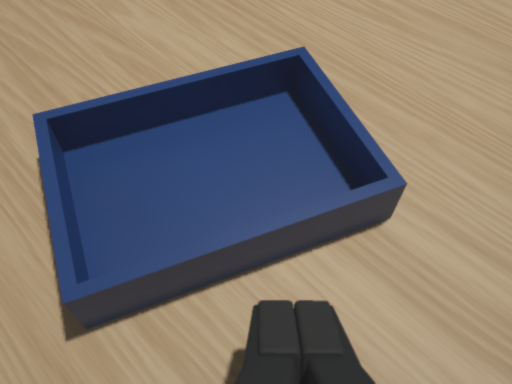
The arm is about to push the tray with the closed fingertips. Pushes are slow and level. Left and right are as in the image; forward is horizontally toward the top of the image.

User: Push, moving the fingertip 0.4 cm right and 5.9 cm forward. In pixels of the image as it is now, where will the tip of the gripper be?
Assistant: [297, 159]

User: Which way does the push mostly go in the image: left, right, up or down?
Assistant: up

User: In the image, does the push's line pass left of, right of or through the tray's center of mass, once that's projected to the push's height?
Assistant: Right of it

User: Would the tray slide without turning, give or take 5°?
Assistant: No.

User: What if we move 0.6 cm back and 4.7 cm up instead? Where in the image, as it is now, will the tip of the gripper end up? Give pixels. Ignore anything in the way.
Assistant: [317, 288]

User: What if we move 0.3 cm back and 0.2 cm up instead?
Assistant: [293, 354]
